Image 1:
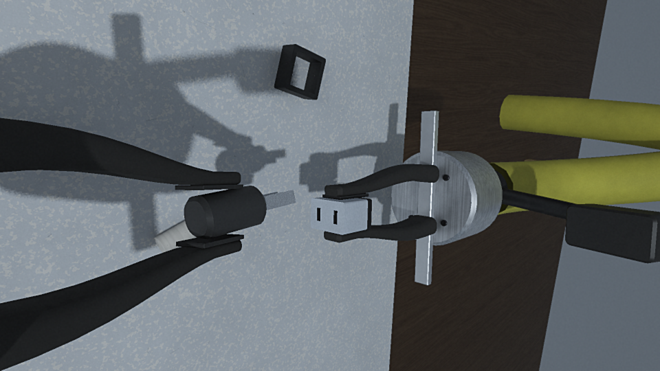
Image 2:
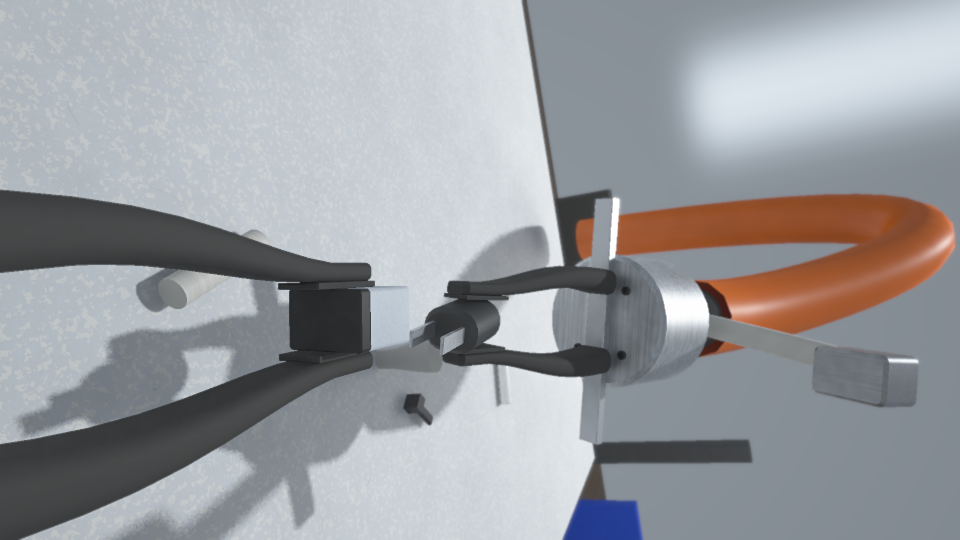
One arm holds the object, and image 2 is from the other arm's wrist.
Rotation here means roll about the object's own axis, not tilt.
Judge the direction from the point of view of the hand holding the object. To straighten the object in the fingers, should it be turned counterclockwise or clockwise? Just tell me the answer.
Clockwise
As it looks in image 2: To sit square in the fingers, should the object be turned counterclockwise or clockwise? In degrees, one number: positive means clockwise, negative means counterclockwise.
-5
